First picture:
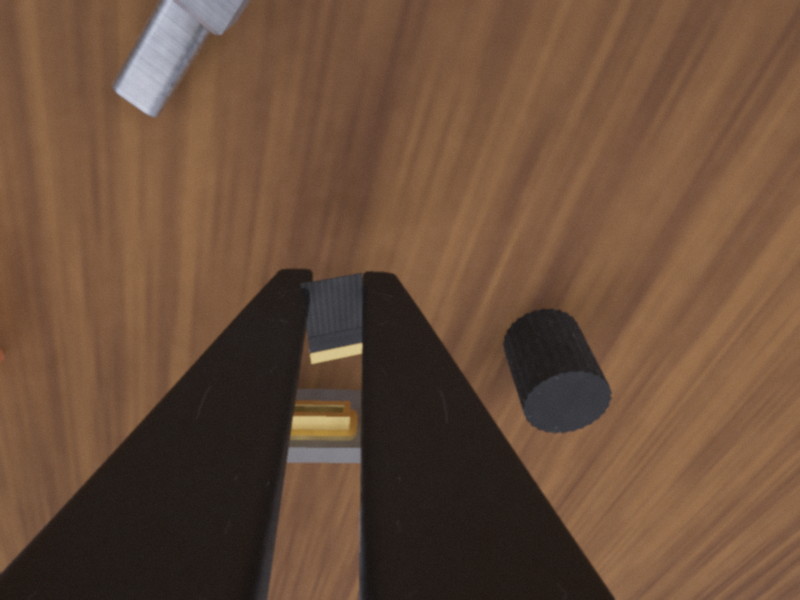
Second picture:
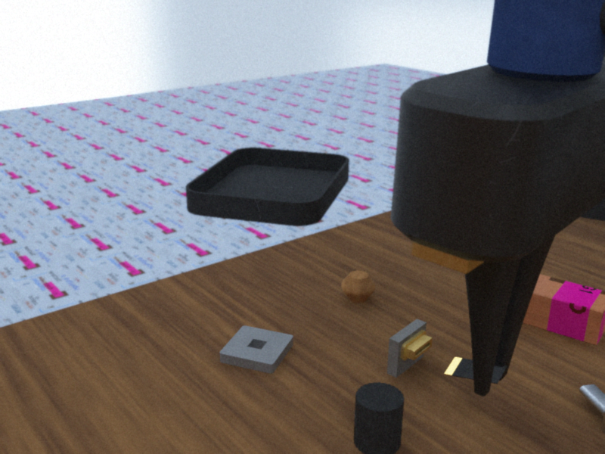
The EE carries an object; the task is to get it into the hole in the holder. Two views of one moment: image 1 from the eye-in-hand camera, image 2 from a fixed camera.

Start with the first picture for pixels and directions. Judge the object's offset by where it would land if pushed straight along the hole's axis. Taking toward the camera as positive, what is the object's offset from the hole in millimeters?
1.1 mm
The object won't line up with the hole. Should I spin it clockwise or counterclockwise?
Spin it 14° clockwise.
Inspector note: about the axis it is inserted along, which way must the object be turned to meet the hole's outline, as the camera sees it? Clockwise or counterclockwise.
clockwise
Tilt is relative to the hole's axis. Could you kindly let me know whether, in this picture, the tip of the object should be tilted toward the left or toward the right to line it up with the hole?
The tip should be tilted toward the left.
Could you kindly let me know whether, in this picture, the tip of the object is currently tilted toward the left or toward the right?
The tip is tilted toward the right.
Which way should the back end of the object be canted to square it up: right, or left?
It should be canted right.
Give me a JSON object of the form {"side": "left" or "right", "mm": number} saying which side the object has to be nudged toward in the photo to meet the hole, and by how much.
{"side": "left", "mm": 5.5}
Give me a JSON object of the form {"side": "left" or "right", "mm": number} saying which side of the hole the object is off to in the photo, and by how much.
{"side": "right", "mm": 5.5}
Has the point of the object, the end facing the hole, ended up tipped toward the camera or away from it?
Away from it
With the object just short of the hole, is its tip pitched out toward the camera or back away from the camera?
Back away from the camera
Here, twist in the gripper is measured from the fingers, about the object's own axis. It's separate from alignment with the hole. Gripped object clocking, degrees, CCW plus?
+14°
